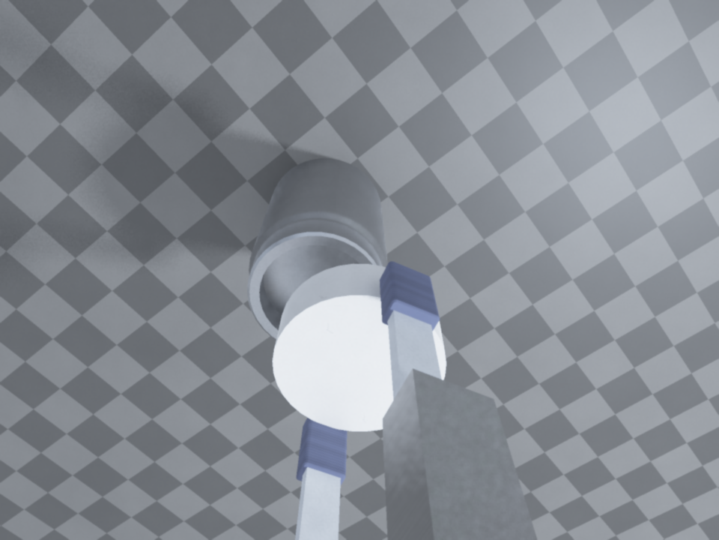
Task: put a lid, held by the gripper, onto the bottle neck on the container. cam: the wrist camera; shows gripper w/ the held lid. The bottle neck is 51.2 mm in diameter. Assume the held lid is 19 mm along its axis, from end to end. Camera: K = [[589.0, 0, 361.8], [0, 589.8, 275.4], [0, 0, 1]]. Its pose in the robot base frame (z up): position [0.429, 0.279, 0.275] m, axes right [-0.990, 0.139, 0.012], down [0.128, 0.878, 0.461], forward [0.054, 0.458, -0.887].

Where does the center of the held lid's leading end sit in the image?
(360, 332)
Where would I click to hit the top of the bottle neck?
(316, 296)
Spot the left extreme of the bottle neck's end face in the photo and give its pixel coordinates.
(249, 293)
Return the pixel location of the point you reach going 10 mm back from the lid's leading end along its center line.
(359, 350)
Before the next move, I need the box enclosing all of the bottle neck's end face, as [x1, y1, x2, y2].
[250, 235, 382, 351]
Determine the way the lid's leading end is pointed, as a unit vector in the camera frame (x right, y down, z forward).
[0.01, -0.51, 0.86]
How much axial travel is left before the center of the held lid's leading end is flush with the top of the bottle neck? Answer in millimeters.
18.9 mm
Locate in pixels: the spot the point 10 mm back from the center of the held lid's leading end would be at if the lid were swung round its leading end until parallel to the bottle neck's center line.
(360, 349)
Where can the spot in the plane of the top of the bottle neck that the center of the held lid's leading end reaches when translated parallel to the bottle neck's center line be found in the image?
(359, 304)
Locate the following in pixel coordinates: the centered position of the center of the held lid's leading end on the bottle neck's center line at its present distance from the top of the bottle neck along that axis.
(313, 324)
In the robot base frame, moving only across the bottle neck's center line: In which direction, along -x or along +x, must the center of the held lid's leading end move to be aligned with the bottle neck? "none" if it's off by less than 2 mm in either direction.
+x
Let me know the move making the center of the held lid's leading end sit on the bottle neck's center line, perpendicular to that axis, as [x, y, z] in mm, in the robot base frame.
[15.4, -5.7, 0.0]
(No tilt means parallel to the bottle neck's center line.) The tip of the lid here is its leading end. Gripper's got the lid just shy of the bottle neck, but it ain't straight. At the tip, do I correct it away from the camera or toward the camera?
Away
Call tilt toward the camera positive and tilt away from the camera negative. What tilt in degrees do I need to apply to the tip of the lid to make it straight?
-3.1°
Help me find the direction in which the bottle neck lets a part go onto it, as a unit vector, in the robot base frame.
[0.00, 0.00, -1.00]
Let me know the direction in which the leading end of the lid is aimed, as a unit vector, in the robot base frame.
[-0.03, -0.05, -1.00]
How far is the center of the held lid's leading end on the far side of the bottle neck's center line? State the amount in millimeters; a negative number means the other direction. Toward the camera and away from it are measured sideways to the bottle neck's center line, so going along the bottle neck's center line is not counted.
2.5
